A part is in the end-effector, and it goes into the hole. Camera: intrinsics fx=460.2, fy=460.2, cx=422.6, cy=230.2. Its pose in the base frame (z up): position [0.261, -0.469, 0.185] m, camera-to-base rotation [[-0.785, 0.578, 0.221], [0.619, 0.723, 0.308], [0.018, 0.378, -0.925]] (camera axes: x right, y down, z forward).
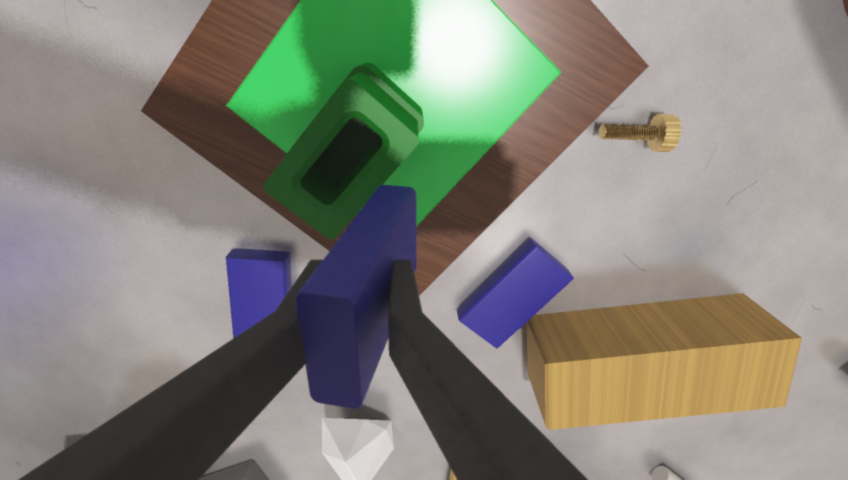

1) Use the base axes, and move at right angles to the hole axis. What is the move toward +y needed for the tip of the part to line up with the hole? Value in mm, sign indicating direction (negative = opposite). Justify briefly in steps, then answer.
Move to the right ≈ -19.9 mm, along [-0.55, 0.83, 0.00]
Move further from the camera ≈ -8.4 mm, along [0.83, 0.55, 0.00]
y: -19.9 × 0.83 + -8.4 × 0.55 = -21.1 mm
Final answer: -21.1
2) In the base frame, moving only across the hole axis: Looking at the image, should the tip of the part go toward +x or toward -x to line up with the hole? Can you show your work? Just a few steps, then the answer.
Move to the right ≈ -19.9 mm, along [-0.55, 0.83, 0.00]
Move further from the camera ≈ -8.4 mm, along [0.83, 0.55, 0.00]
x: -19.9 × -0.55 + -8.4 × 0.83 = 4.0 mm
Final answer: +x
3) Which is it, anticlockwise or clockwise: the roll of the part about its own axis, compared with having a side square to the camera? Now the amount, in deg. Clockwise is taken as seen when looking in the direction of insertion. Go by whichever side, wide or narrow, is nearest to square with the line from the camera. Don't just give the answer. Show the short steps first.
Across its tip, its midline runs from (379, 228) to (416, 231)
Square to the camera, that would run from (380, 220) to (414, 238)
So it's rolled about 26° anticlockwise
Final answer: Anticlockwise, 26°
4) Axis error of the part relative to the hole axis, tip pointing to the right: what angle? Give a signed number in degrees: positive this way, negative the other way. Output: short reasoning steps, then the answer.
Tip at (397, 229)
30 mm back along its center line: (362, 294)
If it were straight, that would be at (392, 285)
The difference has a component of 25.4 px to the left
At about 4.87 px/mm, that's 25.4 / 4.87 = 5.2 mm
Its rear end leans asin(5.2 / 30) = 10° that way, so its tip points to the right
Final answer: +10
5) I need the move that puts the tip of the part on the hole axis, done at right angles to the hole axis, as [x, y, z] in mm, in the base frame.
[4.0, -21.2, 0.0]
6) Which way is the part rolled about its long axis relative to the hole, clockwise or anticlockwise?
Anticlockwise
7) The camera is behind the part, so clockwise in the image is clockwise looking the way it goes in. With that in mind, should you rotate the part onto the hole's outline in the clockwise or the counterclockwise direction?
Rotate it in the clockwise direction.
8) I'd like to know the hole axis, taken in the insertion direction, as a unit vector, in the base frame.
[0.00, 0.00, -1.00]
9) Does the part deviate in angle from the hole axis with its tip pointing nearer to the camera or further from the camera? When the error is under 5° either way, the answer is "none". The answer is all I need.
Nearer
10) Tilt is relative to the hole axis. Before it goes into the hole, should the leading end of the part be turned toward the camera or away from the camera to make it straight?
away
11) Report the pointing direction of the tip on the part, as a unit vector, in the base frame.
[-0.22, 0.06, -0.97]
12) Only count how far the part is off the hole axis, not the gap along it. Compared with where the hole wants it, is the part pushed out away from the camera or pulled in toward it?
Pushed out
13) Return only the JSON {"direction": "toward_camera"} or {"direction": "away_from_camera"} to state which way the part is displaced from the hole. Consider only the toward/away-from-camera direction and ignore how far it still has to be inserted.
{"direction": "away_from_camera"}
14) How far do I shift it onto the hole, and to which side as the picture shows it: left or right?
19.9 mm to the left
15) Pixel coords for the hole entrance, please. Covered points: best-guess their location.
(339, 164)
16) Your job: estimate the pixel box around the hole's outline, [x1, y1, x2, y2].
[295, 114, 385, 210]
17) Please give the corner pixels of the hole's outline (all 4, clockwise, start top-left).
(353, 114), (385, 142), (327, 210), (295, 185)
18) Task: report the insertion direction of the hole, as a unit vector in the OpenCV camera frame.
[-0.02, -0.38, 0.93]
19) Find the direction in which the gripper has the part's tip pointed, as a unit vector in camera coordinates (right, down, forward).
[0.19, -0.45, 0.87]
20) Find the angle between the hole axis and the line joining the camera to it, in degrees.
17°
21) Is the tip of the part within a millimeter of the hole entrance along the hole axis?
No
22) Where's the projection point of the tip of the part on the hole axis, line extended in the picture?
(331, 177)
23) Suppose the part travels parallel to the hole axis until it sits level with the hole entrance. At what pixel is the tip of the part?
(399, 212)
